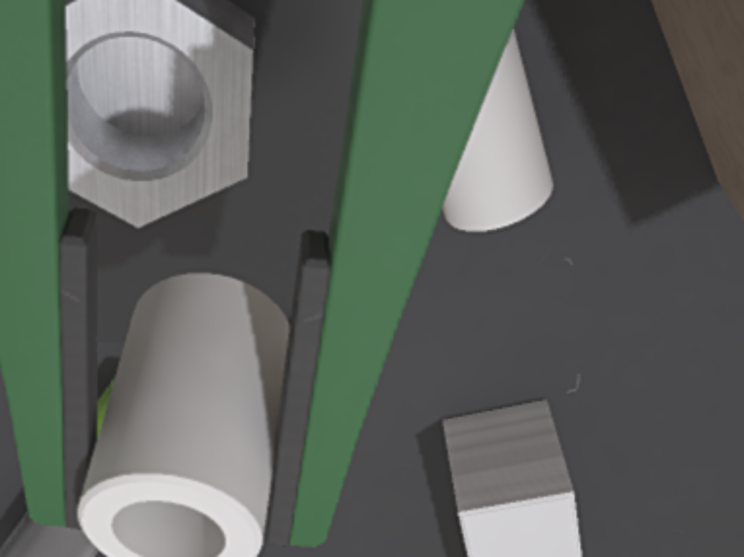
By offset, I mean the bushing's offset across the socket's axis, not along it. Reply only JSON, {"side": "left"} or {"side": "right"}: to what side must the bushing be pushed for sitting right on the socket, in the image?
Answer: {"side": "left"}
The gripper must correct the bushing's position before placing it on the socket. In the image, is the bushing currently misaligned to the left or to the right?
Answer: To the right
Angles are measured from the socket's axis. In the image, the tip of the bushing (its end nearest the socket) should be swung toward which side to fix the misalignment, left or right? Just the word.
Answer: left
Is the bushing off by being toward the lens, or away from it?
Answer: Away from the lens, 7.9 mm.
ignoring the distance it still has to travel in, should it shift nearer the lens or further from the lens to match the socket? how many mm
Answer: nearer the lens, 7.9 mm
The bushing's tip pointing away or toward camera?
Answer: toward
